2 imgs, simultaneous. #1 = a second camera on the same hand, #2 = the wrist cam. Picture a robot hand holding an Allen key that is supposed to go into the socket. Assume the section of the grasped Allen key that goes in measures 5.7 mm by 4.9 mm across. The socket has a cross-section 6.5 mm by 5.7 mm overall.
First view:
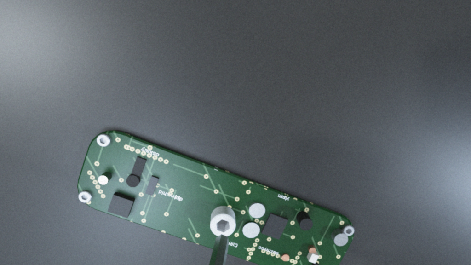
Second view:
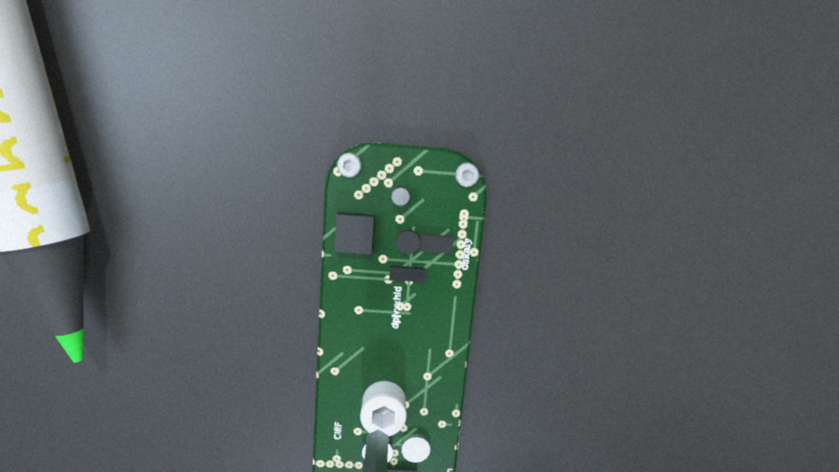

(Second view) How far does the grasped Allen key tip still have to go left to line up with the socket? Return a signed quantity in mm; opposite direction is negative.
-1
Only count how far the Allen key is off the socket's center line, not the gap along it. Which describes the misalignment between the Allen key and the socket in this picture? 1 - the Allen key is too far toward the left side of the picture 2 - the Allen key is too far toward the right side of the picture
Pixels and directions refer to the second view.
1
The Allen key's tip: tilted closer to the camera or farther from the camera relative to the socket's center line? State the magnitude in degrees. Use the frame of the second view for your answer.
Farther, 6°
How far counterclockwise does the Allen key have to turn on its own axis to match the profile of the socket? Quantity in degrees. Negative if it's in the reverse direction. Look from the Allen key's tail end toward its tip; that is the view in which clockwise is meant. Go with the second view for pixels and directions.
0
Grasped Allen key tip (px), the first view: [222, 239]
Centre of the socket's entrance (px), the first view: [222, 226]
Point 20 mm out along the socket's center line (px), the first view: [222, 254]
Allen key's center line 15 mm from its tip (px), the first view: [217, 262]
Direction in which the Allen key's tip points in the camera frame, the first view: [0.06, -0.20, 0.98]
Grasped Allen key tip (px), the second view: [377, 439]
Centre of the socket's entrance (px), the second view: [383, 417]
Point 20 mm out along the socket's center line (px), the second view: [380, 470]
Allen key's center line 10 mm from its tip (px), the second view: [375, 463]
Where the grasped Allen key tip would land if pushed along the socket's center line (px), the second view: [379, 418]
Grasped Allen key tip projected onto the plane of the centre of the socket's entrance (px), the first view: [222, 228]
